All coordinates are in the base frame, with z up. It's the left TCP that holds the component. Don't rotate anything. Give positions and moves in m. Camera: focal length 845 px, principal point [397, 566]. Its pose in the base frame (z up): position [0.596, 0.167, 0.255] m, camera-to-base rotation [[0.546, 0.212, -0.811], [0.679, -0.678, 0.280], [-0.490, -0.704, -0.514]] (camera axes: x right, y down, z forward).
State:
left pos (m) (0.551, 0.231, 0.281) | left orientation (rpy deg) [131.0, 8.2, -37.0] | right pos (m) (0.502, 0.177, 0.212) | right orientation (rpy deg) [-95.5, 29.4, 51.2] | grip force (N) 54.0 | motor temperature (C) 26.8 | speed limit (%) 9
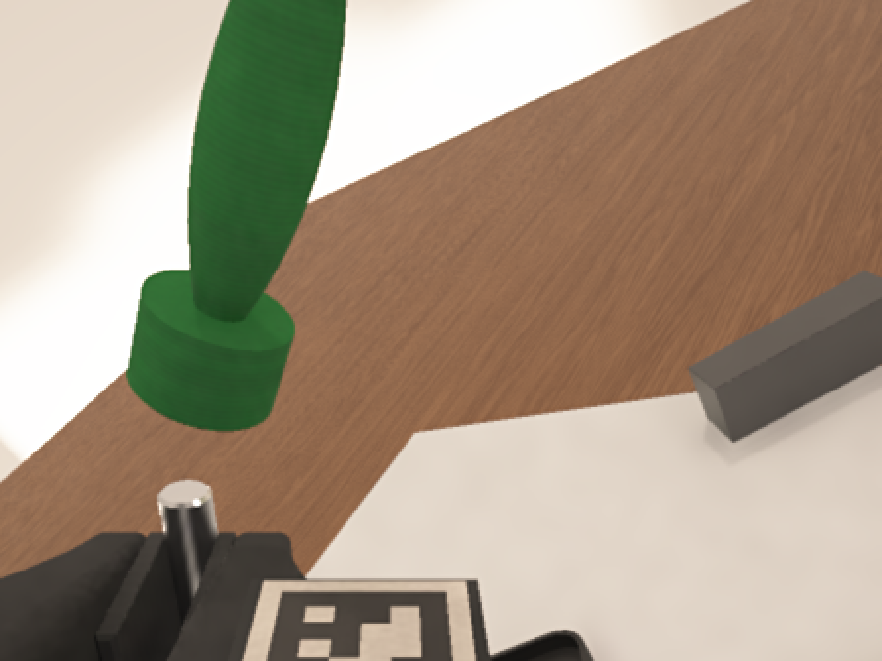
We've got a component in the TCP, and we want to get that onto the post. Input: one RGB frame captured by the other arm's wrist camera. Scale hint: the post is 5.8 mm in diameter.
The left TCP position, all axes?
(0.551, 0.231, 0.281)
